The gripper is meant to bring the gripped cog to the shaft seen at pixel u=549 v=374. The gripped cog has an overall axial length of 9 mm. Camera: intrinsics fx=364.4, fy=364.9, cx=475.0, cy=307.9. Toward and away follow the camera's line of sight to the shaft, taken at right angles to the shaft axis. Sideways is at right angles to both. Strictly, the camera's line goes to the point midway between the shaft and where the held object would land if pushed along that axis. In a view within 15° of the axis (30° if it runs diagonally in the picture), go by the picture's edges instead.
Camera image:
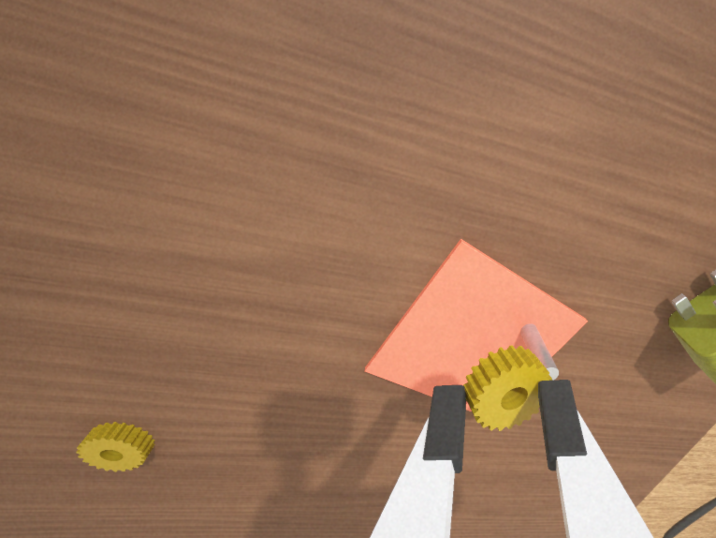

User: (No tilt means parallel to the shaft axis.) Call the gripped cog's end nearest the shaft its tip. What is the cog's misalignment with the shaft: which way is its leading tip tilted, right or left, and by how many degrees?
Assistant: Left, 11.6 degrees
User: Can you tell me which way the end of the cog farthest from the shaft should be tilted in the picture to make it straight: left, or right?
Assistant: Left
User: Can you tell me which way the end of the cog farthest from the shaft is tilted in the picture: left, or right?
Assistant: Right
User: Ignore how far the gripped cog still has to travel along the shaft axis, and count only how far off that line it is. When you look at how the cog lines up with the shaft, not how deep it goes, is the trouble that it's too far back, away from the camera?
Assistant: No
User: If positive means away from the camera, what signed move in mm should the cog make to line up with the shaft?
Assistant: +36.9 mm
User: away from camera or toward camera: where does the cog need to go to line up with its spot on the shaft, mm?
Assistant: away from camera, 36.9 mm
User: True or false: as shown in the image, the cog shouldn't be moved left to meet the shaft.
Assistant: True
